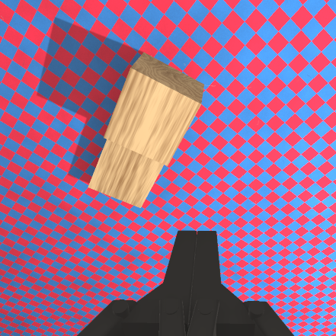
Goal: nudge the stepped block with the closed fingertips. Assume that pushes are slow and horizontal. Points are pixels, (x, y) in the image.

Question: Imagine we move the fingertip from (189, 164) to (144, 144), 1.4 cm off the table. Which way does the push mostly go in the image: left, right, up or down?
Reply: left

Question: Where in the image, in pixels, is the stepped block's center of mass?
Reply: (146, 130)

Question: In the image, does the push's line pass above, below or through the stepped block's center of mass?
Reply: Below it

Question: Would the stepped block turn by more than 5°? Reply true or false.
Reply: true
